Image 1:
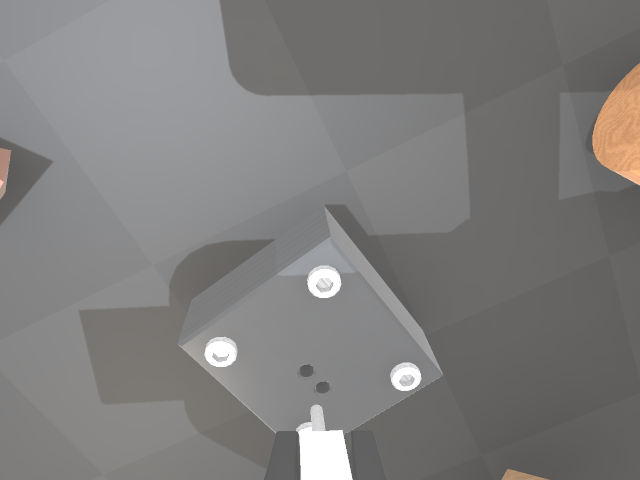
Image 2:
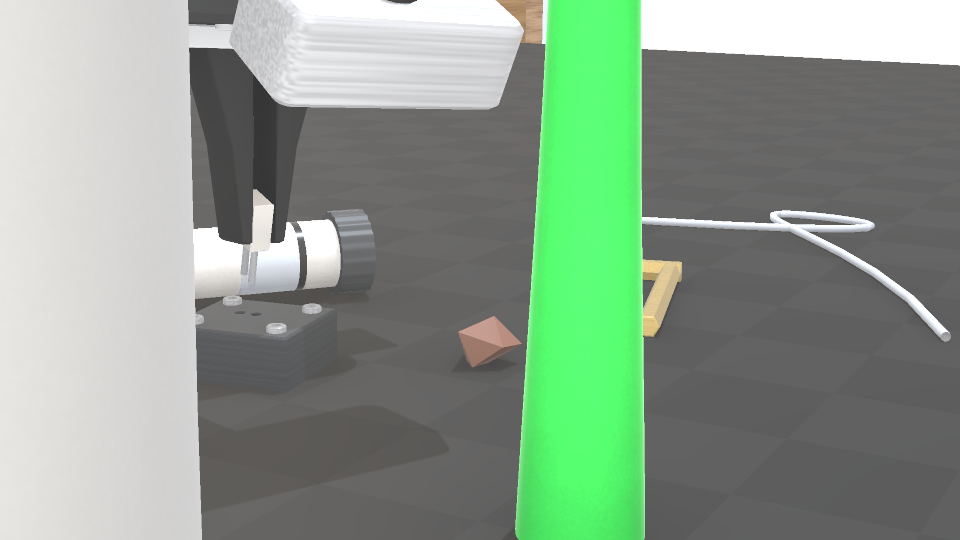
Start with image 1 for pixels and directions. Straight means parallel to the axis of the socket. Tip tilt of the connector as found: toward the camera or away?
As found, the tip is tilted 14.8° away from the camera.
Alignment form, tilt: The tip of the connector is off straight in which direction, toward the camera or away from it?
The tip is off straight by 14.8° away from the camera.
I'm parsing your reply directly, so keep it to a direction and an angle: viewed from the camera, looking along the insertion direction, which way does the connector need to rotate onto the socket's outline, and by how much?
counterclockwise 36.5°
